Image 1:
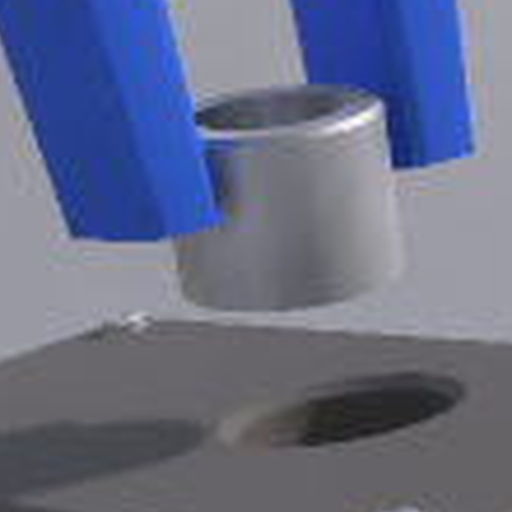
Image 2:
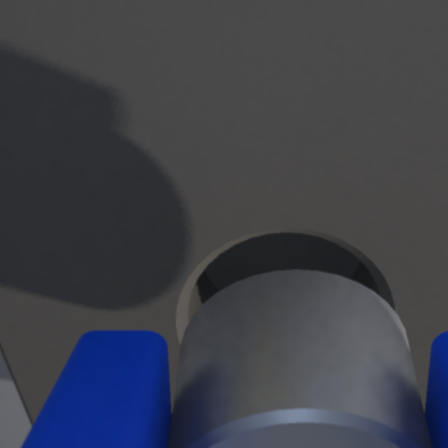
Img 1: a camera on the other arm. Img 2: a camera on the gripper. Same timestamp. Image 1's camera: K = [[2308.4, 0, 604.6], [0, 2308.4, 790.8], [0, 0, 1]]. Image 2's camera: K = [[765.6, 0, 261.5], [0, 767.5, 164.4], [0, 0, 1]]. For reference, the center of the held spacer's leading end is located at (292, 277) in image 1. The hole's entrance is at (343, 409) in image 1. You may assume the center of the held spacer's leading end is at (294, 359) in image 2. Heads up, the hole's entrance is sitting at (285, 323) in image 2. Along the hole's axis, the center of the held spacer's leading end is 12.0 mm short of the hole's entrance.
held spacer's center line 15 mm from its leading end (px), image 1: (268, 114)
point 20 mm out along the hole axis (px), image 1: (302, 193)
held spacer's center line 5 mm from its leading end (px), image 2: (296, 402)
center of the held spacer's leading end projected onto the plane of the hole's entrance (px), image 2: (288, 284)
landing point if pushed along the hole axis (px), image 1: (316, 401)
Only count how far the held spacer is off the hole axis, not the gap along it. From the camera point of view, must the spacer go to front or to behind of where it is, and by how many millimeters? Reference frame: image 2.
To behind, 5.0 mm
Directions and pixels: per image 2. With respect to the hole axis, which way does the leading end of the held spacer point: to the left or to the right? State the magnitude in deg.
right, 1 degree
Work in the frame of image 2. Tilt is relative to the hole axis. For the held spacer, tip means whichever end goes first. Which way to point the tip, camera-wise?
Away from the camera.
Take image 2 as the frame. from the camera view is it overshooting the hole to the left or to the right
to the right
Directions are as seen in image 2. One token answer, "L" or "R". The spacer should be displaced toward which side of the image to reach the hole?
L
